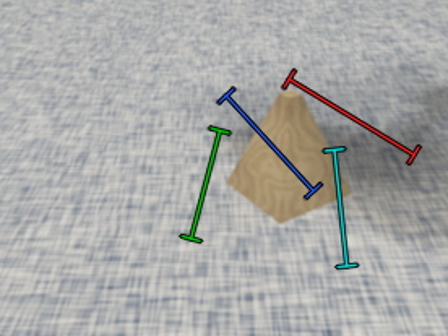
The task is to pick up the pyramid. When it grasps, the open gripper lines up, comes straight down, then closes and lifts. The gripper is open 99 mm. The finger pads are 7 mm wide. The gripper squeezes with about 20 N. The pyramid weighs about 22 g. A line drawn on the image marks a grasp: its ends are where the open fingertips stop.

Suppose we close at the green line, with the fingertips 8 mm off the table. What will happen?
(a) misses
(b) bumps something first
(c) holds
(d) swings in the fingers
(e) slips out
a
